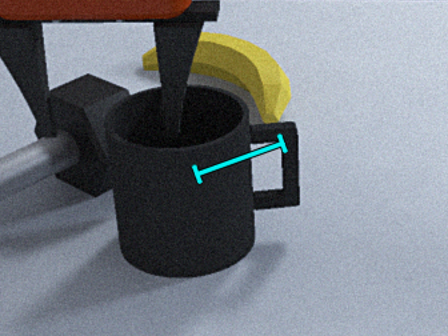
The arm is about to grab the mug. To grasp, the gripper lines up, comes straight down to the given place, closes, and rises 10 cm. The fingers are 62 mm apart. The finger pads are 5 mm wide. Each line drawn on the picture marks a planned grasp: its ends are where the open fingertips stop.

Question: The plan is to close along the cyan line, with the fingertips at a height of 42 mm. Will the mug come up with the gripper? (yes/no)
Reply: yes
